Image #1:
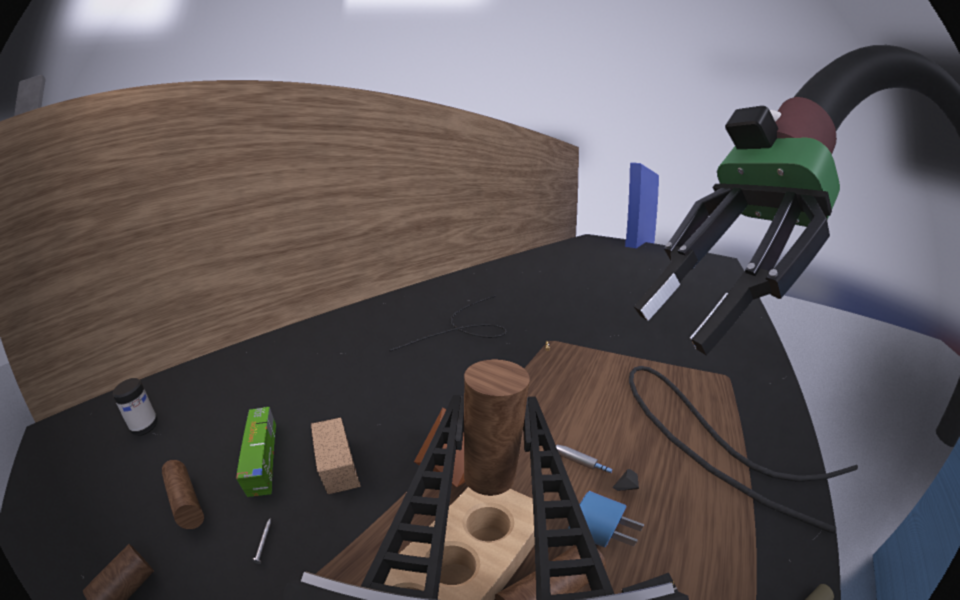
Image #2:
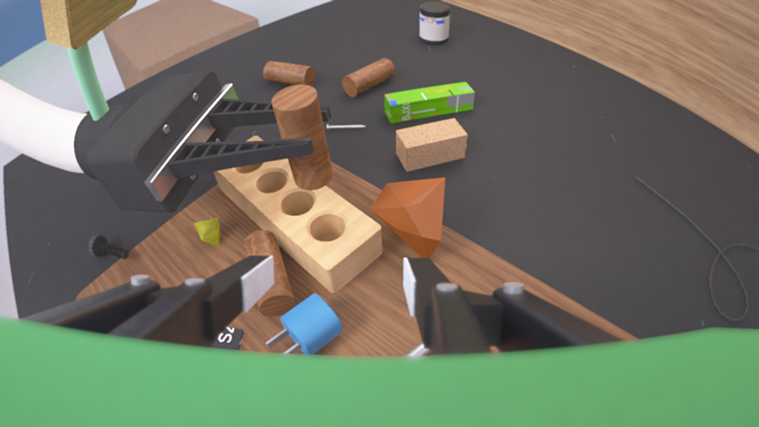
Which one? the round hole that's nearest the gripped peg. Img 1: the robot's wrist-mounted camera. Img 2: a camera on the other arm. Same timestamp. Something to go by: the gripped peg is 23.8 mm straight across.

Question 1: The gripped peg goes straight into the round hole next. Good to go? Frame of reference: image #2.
Not yet. Swing the gripped peg's tail end 2° right, pivoting on its tip. Shift the gripped peg 3 mm right and 1 mm towards the camera. Then guide it straight in.

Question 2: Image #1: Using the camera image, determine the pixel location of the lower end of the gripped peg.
(489, 475)

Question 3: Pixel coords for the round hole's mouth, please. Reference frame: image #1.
(488, 521)

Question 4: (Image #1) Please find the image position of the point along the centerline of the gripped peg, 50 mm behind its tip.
(496, 391)

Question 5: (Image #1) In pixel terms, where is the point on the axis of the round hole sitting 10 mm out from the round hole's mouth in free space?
(488, 512)

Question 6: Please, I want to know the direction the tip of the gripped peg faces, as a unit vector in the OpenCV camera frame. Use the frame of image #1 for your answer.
[-0.03, 0.93, 0.36]

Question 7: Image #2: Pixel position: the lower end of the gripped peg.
(313, 176)

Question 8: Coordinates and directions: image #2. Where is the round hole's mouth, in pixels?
(327, 225)

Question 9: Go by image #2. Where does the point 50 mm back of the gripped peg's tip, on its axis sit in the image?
(296, 108)

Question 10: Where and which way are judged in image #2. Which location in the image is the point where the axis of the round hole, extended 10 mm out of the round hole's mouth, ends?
(325, 215)

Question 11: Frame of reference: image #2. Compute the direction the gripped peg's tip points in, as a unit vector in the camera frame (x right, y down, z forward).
[0.07, 0.65, 0.76]

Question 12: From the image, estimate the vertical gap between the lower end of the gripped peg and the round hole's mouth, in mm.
45 mm

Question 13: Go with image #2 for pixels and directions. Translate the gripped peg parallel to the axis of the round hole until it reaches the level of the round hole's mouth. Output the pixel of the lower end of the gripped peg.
(323, 224)

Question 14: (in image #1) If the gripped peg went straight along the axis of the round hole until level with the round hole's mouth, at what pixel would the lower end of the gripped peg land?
(488, 525)
